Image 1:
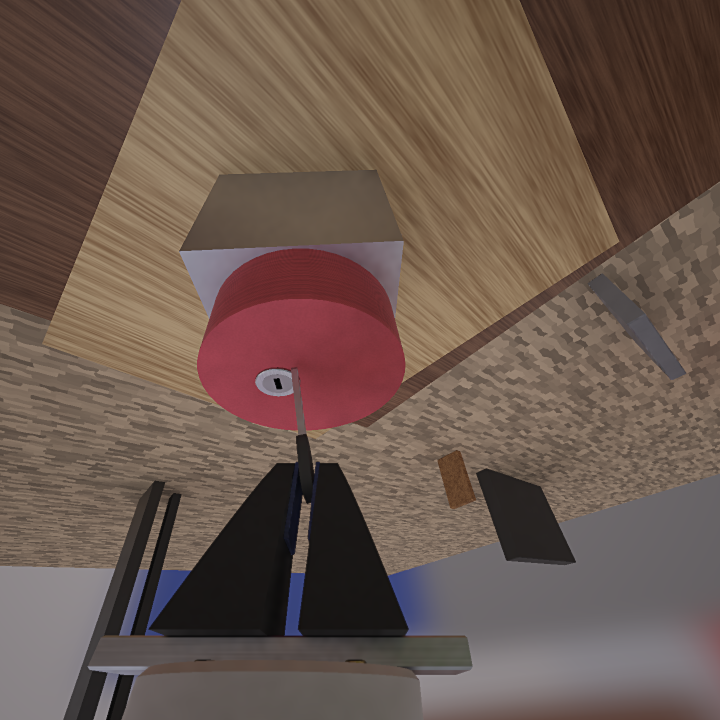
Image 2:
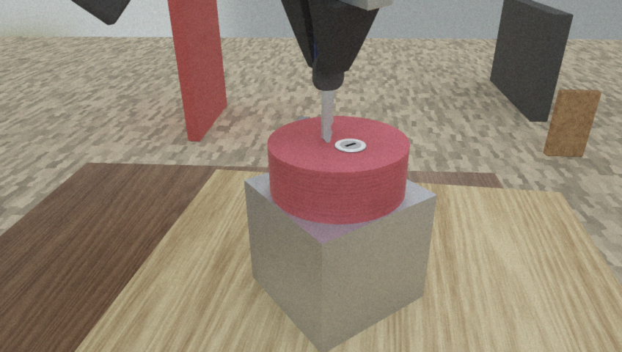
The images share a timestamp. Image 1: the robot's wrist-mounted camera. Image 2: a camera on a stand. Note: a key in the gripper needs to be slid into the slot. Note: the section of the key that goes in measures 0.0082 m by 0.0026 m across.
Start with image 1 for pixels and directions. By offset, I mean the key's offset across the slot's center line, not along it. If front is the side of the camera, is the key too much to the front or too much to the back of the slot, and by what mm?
Too much to the front, 13.5 mm.
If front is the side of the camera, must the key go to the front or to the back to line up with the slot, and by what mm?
To the back, 13.5 mm.
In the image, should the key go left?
Yes
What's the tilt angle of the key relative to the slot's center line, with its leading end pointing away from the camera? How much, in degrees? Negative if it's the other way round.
-5
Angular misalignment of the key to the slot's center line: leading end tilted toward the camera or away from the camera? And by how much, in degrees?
toward, 5°
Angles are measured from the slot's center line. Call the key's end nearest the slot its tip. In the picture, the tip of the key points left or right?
left
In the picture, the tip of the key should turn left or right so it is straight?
right
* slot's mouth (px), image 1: [278, 383]
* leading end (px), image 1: [294, 368]
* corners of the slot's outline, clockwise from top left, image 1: [273, 378], [279, 377], [282, 389], [276, 389]
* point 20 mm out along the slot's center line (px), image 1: [274, 420]
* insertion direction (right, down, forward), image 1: [-0.10, -0.74, 0.67]
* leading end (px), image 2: [327, 142]
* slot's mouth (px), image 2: [350, 144]
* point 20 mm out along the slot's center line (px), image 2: [351, 115]
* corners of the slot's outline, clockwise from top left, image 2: [343, 145], [354, 142], [356, 143], [346, 147]
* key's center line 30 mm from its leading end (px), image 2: [328, 95]
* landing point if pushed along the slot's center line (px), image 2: [327, 144]
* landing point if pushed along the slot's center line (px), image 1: [294, 365]
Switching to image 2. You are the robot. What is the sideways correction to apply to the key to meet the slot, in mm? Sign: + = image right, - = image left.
+15.1 mm
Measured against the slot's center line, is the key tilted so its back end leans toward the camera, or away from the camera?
away
